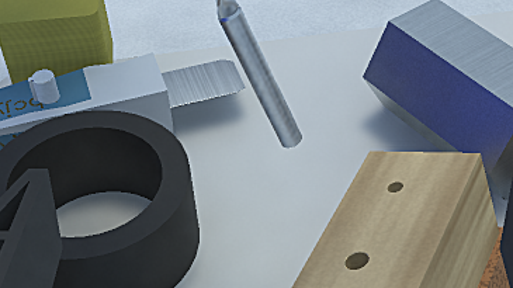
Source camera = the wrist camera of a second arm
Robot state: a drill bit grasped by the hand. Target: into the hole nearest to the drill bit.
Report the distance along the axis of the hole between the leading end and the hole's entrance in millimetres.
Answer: 25.5 mm

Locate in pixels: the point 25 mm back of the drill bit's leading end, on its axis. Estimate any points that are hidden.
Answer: [236, 26]

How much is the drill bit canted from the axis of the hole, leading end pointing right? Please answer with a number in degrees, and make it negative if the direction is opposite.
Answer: +4

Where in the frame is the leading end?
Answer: [292, 141]

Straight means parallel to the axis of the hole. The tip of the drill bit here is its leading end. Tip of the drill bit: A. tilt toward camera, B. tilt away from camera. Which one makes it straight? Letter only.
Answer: A

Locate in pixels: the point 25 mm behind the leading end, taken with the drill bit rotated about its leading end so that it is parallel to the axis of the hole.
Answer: [242, 16]

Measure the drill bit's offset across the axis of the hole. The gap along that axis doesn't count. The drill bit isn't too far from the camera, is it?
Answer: Yes, it is.

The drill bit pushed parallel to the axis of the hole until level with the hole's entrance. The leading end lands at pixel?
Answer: [334, 246]

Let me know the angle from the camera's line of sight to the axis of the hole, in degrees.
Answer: 49°

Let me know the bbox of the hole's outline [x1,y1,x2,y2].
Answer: [344, 251, 368, 269]

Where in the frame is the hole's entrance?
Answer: [356, 260]

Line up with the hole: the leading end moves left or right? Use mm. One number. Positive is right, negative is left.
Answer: +3.0

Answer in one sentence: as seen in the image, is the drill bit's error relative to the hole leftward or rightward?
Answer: Its error is leftward.

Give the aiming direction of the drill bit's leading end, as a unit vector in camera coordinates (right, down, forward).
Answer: [0.36, 0.64, 0.68]

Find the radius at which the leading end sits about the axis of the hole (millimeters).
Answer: 6.9 mm
